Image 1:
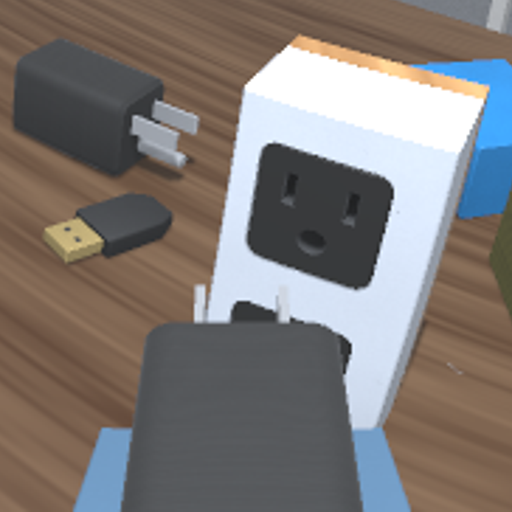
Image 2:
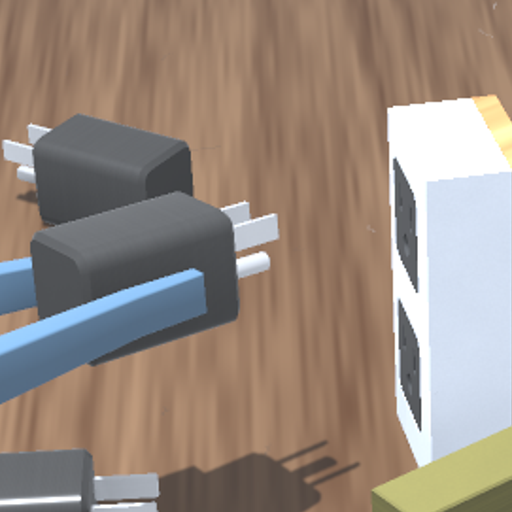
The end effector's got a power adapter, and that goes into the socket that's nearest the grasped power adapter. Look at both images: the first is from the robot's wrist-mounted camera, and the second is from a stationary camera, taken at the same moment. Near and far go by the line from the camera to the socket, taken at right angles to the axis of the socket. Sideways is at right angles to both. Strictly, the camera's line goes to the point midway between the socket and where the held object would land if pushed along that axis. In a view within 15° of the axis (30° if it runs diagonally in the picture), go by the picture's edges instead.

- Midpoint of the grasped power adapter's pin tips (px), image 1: [241, 322]
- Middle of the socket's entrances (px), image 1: [316, 219]
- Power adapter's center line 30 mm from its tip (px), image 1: [241, 451]
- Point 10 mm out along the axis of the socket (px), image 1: [296, 246]
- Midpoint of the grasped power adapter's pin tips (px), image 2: [264, 238]
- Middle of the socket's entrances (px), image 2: [405, 225]
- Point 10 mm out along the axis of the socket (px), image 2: [367, 230]
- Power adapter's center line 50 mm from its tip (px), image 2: [93, 290]
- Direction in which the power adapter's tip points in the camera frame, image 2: [0.79, -0.28, 0.54]
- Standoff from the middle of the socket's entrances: 3.68 cm
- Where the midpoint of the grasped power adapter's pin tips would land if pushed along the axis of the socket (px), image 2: [406, 220]
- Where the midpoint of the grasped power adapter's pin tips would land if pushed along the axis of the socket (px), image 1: [322, 213]
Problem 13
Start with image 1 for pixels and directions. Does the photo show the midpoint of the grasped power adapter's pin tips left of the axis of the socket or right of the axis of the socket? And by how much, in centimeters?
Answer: Right, 0.04 cm
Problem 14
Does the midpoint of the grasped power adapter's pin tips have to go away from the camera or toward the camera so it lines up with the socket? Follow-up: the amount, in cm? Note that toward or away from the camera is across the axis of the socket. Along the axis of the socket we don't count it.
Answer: Away, 0.21 cm
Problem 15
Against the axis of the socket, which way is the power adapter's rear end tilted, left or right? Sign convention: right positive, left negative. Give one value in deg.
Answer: 22
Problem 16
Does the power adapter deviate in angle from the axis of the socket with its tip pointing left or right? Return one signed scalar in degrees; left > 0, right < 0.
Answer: 22
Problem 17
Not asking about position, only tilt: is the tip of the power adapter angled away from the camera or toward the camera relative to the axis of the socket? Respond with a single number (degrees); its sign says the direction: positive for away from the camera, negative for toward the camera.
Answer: 12
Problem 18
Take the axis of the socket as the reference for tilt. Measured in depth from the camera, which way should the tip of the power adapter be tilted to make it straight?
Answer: Toward the camera
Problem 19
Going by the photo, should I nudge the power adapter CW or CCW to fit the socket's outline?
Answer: Nudge it 8° CW.
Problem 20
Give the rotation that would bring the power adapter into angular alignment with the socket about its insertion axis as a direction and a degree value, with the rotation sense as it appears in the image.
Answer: clockwise 8 deg
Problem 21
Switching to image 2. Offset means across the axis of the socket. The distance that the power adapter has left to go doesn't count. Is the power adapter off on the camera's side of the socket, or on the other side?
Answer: the camera's side
